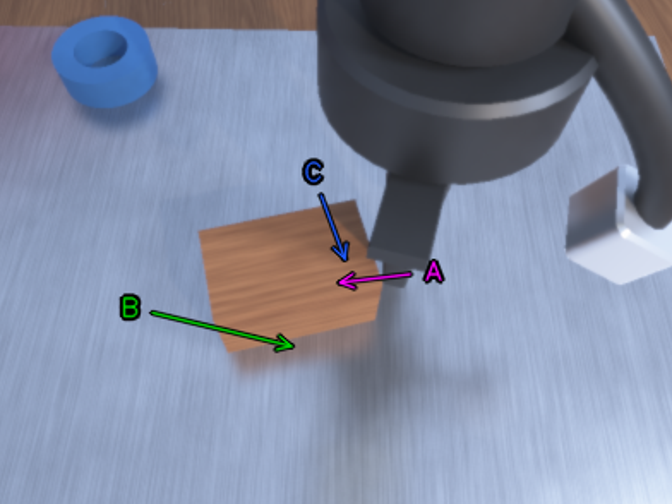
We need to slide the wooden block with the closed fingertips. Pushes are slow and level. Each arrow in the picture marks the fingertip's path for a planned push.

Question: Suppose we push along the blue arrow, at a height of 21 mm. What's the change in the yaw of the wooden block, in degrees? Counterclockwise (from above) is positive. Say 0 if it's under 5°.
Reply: -34
